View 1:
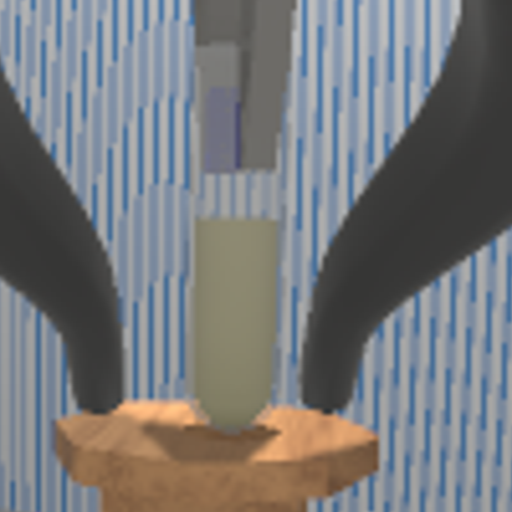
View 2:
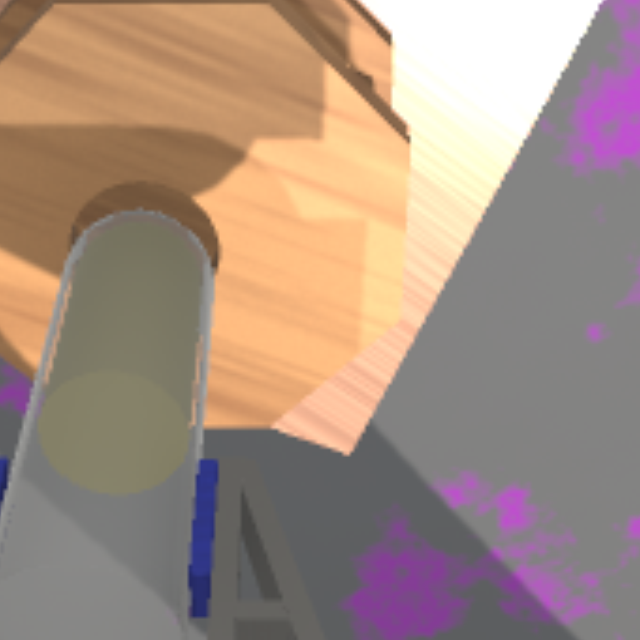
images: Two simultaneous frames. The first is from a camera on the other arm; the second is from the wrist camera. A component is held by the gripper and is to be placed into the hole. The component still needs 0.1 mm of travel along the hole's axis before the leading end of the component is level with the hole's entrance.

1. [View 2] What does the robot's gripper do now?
It's lined up and straight, so slide it straight in.
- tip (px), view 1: (230, 430)
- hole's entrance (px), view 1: (230, 431)
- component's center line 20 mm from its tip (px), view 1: (234, 322)
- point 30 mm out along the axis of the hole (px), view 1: (235, 268)
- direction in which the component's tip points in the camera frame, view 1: [-0.03, 0.98, 0.18]
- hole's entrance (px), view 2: (144, 250)
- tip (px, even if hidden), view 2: (144, 251)
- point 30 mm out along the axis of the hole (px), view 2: (122, 384)
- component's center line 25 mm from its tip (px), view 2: (126, 360)
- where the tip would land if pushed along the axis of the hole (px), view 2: (144, 250)
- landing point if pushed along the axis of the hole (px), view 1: (230, 431)
